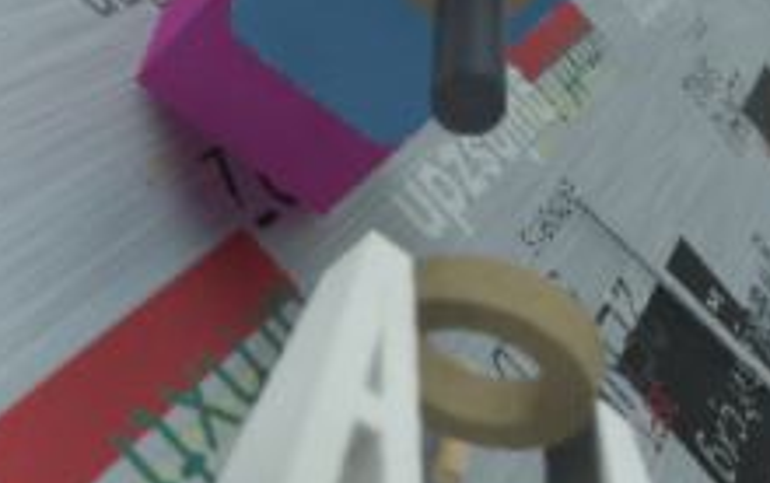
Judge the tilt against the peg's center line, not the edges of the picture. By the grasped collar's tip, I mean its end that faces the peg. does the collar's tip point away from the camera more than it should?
no

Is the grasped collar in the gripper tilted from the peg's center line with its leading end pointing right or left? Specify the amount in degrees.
15° right

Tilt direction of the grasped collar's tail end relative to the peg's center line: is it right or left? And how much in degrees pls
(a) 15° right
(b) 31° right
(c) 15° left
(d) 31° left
c

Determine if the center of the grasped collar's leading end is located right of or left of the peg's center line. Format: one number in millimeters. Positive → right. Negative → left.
2.3

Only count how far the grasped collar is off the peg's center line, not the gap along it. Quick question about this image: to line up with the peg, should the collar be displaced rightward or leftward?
It should be displaced leftward.

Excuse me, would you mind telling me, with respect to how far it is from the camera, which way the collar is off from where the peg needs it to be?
Too far from the camera

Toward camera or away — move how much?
2.1 mm toward the camera.

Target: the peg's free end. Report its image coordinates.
(469, 104)

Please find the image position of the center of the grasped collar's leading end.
(490, 333)

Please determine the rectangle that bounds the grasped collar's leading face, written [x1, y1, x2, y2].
[376, 251, 606, 405]

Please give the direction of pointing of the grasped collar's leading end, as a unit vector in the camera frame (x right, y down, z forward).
[0.26, -0.80, 0.55]

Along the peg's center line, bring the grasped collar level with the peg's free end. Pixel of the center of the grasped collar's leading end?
(488, 119)

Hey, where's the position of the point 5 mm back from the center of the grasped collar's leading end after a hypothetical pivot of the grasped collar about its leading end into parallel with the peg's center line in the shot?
(490, 368)
